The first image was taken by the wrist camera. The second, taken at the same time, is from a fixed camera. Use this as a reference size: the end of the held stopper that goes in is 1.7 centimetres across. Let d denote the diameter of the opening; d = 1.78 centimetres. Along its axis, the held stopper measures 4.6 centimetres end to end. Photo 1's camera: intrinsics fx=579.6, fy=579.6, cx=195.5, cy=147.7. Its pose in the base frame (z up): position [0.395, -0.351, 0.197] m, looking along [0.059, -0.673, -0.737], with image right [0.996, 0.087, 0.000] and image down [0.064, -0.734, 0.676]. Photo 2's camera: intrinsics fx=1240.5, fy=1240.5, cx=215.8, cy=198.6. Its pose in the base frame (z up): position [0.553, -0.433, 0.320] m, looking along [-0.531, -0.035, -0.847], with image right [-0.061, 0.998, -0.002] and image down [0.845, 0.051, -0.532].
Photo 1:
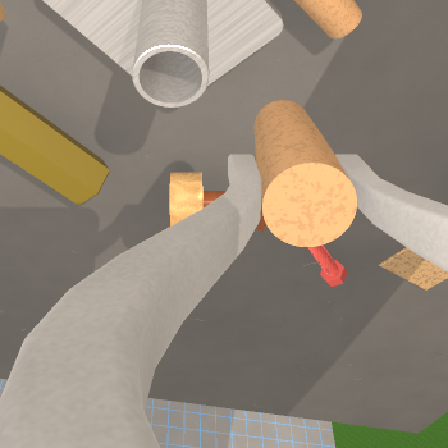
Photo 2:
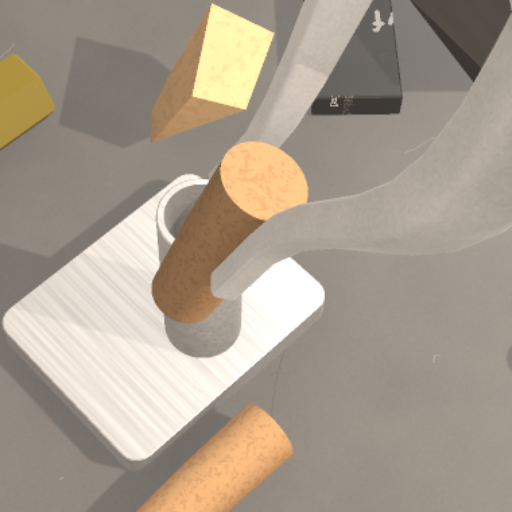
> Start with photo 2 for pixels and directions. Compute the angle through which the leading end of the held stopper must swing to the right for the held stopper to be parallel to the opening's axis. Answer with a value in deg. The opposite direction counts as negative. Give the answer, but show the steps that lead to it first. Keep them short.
Leading end at [183, 293]
30 mm back along its center line: [233, 223]
If it were straight, that would be at [179, 222]
The difference has a component of 54.4 px to the right
At about 5.03 px/mm, that's 54.4 / 5.03 = 10.8 mm
Its rear end leans asin(10.8 / 30) = 21° that way, so its leading end points to the left
Answer: 21

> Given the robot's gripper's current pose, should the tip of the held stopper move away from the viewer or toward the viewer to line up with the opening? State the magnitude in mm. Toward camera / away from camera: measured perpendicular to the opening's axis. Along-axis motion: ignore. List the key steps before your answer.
Photo 2: leading end at [183, 293], opening at [200, 215]
Photo 1: leading end at [281, 126], opening at [170, 78]
Let g be the gap along the axis, d the offset away from photo 2's camera, and s the offset to the right in photo 2
s ≈ -4.6 mm
In photo 2 it looks -17.0 mm out along the axis: 0.52 g + 0.85 d + 0.01 s = -17.0
In photo 1 it looks 30.0 mm across the axis (right is positive): -1.0 d - 0.09 s = 30.0
Solving: g = 15.8 mm, d = -29.6 mm
Answer: 29.6 mm away

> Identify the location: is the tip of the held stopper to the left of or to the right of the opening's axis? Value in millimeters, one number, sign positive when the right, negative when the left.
-4.6
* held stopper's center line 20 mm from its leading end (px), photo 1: [291, 155]
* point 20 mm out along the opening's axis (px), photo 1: [168, 124]
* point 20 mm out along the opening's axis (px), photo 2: [199, 169]
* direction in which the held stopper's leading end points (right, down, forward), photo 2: [-0.36, 0.52, 0.77]
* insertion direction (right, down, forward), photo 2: [0.00, 0.53, 0.85]
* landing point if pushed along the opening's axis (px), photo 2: [185, 326]
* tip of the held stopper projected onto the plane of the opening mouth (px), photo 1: [275, 89]
